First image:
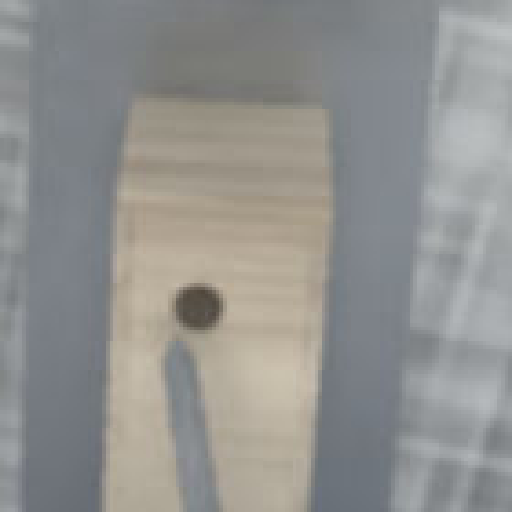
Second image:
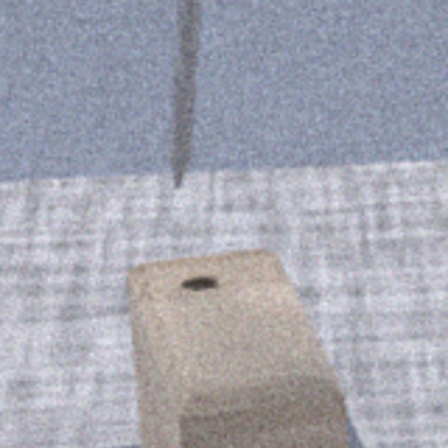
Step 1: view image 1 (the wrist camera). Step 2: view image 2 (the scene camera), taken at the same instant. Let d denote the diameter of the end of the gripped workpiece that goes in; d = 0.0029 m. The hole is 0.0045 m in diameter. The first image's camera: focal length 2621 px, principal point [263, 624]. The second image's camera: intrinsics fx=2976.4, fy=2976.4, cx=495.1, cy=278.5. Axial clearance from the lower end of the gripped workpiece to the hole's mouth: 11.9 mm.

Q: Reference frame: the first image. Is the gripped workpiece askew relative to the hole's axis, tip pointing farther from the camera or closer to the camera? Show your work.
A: If it were straight, the gripped workpiece would be seen about 22° from end-on
It's seen about 28° from end-on
Its rear end leans 28 - 22 = 6° farther from the camera, so its tip points closer to the camera
=> closer

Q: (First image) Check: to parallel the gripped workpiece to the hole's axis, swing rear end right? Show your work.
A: Tip at [174, 338]
20 mm back along its center line: [193, 454]
If it were straight, that would be at [166, 430]
The difference has a component of 28.9 px right
At about 12.55 px/mm, that's 28.9 / 12.55 = 2.3 mm
Its rear end leans asin(2.3 / 20) = 7° that way, so its tip points left
=> no

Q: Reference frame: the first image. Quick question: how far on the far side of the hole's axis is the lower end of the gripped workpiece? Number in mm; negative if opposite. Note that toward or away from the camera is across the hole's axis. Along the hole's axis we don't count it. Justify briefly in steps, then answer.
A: The first image: tip at [174, 338], hole at [198, 309]
The second image: tip at [177, 189], hole at [200, 282]
Let g be the gap along the axis, d the offset away from the first image's camera, and s the offset to the right in the first image
s ≈ -1.8 mm
In the first image it looks 2.6 mm out along the axis: 0.36 g + 0.93 d + 0.01 s = 2.6
In the second image it looks 11.5 mm out along the axis: 0.92 g - 0.39 d + 0.04 s = 11.5
Solving: g = 11.8 mm, d = -1.8 mm
=> -1.8

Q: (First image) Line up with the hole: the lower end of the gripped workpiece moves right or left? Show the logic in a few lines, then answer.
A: Tip at [174, 338], hole at [198, 309]
Gap along the axis ≈ 11.9 mm
Pushed straight in, it lands at [179, 289]
Its miss has a component of 20.1 px left
Scale that way ≈ 11.07 px/mm
Offset = 20.1 / 11.07 = 1.8 mm
=> right
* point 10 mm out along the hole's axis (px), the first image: [194, 350]
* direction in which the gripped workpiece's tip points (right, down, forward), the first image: [-0.10, -0.56, 0.82]
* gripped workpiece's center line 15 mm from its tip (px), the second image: [185, 77]
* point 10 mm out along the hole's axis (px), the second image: [194, 207]
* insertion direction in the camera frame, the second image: [0.02, 0.92, 0.40]
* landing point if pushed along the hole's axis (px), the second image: [183, 278]
